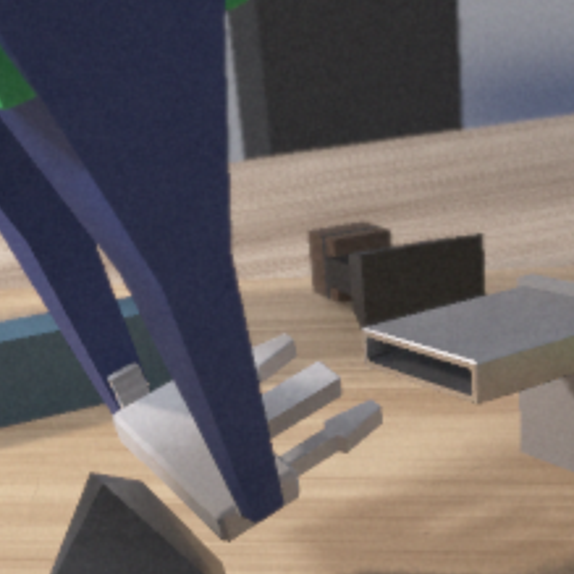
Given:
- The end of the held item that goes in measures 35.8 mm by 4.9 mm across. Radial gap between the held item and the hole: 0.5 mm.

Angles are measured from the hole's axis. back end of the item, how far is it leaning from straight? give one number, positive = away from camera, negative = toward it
+6°
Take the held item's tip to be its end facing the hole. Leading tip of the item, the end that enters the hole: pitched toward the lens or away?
Toward the lens
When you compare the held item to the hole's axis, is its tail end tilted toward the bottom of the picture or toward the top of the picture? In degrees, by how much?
down, 14°
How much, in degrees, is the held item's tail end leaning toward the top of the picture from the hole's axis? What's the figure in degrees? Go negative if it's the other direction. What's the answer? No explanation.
-14
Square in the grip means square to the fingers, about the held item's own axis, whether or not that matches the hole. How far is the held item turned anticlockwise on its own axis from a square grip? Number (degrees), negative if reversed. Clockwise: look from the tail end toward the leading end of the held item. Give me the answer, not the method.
-19
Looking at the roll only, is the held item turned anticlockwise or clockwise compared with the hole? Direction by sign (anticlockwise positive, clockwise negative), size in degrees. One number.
-19
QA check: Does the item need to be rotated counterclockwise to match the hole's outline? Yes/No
Yes
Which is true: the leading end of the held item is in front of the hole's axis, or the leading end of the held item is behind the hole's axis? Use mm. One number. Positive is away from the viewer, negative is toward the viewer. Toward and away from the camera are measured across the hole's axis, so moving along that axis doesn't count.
1.0
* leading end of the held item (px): (332, 377)
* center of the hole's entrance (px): (416, 364)
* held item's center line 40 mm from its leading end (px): (170, 475)
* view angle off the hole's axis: 55°
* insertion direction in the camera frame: [0.82, -0.30, 0.48]
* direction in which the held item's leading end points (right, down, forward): [0.78, -0.52, 0.35]
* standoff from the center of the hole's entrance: 20.3 mm
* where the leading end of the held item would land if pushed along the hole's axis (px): (410, 354)
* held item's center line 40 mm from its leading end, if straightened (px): (156, 427)
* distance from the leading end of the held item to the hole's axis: 2.6 mm
